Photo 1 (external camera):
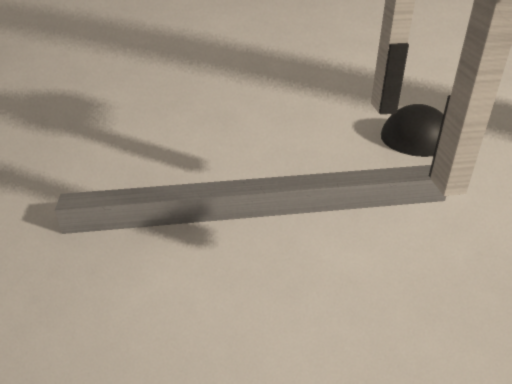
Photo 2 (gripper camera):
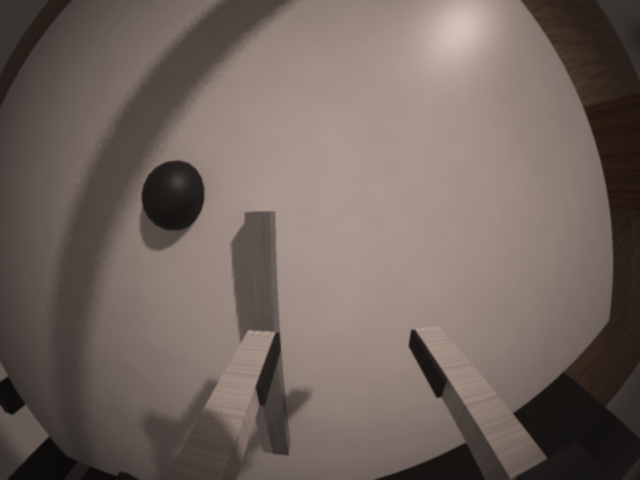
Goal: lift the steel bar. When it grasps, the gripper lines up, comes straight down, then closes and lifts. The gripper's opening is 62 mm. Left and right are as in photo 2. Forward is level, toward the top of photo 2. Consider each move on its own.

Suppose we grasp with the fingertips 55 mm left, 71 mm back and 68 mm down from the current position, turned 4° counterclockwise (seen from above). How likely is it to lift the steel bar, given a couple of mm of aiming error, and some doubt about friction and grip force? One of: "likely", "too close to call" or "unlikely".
likely

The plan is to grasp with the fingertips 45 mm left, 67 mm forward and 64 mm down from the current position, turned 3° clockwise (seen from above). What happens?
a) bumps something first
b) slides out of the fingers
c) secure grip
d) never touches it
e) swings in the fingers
d

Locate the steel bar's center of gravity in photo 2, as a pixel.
(270, 366)

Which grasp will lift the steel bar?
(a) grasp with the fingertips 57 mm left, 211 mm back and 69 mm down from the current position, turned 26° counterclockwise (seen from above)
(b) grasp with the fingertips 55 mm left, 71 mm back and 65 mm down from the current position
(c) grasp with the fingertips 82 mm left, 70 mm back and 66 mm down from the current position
(b)

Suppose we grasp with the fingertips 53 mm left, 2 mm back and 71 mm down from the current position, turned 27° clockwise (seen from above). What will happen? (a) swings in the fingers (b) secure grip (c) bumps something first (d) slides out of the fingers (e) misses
a

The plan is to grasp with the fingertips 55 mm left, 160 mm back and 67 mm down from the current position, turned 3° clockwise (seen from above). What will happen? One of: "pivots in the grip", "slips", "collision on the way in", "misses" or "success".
pivots in the grip

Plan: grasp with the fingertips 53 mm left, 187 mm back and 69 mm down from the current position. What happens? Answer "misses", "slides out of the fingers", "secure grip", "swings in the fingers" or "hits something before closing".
swings in the fingers

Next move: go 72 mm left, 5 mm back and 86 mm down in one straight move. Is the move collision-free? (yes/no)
no

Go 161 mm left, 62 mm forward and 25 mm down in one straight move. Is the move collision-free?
Yes.

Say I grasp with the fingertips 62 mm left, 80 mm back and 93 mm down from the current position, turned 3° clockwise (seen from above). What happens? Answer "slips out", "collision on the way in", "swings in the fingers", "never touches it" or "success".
collision on the way in
